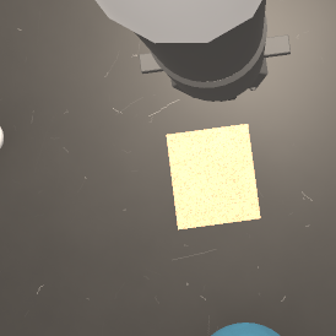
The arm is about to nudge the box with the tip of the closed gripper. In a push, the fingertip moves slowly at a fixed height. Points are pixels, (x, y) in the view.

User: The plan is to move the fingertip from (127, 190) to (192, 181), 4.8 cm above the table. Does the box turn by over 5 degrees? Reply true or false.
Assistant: false
